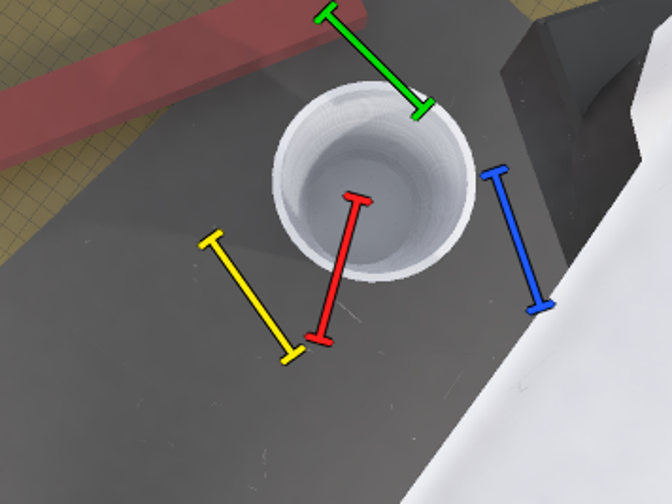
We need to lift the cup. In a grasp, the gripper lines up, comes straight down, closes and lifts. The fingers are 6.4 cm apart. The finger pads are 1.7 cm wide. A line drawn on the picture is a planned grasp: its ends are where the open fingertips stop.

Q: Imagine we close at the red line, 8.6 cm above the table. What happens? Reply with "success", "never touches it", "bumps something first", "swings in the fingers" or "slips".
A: success
